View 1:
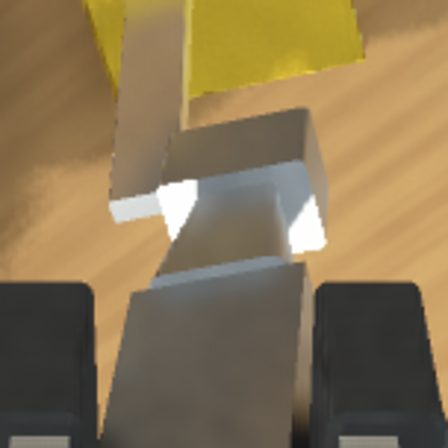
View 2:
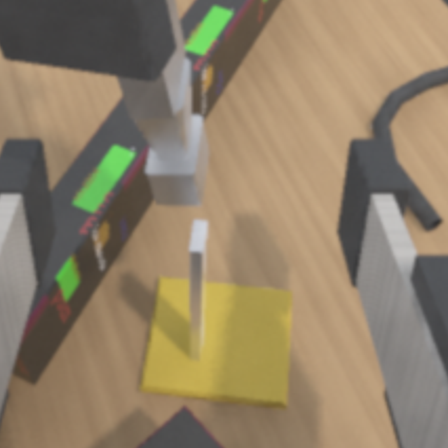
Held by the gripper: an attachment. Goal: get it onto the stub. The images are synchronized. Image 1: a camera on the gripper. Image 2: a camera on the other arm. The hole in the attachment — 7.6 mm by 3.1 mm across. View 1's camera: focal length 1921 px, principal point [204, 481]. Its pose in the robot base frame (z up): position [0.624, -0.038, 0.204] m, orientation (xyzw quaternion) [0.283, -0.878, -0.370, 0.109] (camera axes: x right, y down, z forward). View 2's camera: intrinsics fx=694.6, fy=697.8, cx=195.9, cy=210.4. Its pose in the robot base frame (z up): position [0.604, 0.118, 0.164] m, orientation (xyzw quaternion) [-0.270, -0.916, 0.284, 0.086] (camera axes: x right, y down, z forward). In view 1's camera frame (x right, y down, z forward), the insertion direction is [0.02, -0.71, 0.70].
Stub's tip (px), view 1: [146, 205]
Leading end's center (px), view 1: [249, 161]
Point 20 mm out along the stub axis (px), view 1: [137, 341]
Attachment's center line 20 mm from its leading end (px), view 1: [233, 274]
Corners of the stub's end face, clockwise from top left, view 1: [107, 202], [177, 188], [184, 209], [115, 223]
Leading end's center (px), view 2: [183, 177]
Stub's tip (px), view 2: [198, 235]
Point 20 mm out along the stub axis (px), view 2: [199, 170]
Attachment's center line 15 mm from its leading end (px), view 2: [170, 127]
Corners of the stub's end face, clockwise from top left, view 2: [193, 219], [207, 220], [202, 252], [189, 250]
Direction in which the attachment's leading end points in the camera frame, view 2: [0.14, 0.55, 0.83]
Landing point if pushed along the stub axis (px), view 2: [183, 184]
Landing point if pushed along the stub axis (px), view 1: [249, 146]
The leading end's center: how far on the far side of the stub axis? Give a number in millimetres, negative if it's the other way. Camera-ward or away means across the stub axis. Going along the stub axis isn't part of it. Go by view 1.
-7.4
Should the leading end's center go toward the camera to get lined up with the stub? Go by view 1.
No
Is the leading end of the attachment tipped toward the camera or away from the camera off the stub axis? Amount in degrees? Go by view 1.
7° away
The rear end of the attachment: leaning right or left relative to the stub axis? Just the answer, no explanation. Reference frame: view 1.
Left
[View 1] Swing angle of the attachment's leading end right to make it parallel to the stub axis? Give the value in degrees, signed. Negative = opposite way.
-4
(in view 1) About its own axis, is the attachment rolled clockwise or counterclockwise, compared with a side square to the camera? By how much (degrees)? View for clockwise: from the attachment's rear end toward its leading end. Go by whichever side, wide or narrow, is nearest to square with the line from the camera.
21° counterclockwise
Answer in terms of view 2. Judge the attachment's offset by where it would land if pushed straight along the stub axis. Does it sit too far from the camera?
Yes.
